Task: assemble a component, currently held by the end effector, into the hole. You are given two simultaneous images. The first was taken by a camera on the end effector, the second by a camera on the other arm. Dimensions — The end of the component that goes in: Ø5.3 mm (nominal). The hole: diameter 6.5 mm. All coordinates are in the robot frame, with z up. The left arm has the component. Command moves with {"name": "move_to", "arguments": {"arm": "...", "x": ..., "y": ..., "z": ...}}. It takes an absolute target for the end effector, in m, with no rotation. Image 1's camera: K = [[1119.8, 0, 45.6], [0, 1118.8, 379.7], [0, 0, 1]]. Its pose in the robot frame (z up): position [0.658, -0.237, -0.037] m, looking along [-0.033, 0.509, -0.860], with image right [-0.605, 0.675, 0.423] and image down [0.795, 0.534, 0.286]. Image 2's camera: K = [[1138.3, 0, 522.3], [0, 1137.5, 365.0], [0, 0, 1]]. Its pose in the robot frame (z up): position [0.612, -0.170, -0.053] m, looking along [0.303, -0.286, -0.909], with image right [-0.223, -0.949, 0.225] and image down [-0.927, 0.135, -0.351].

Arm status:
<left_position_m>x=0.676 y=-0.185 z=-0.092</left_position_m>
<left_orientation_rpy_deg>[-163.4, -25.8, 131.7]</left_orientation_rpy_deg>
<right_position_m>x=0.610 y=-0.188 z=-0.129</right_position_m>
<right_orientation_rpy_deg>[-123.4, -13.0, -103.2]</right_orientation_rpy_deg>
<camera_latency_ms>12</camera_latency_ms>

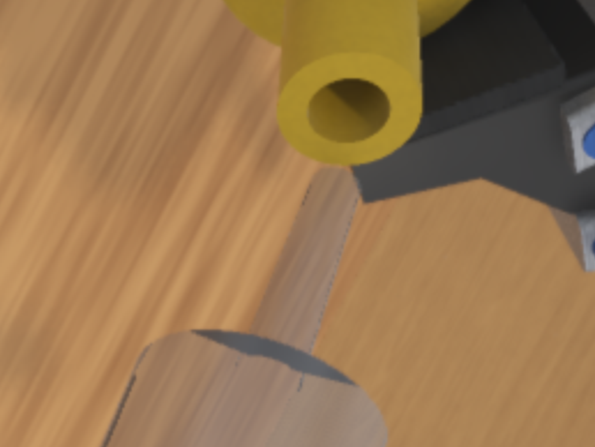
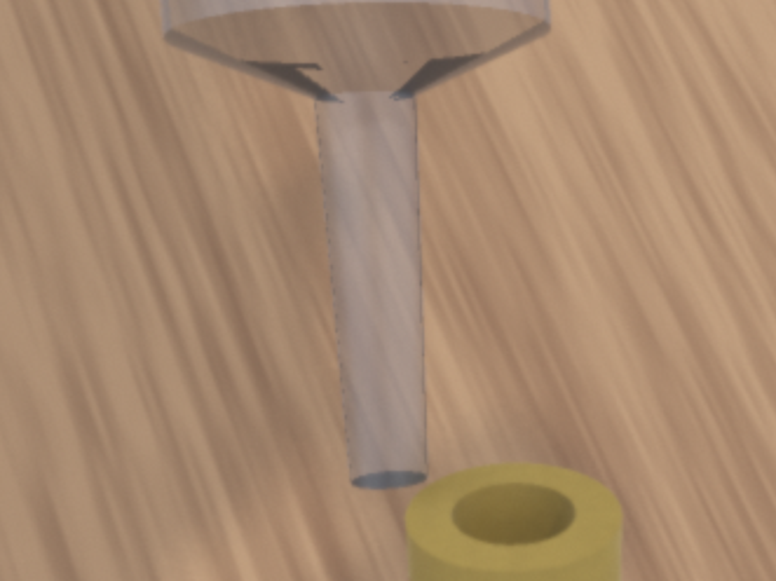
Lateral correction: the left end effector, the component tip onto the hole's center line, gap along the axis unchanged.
{"name": "move_to", "arguments": {"arm": "left", "x": 0.673, "y": -0.191, "z": -0.089}}
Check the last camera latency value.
12 ms
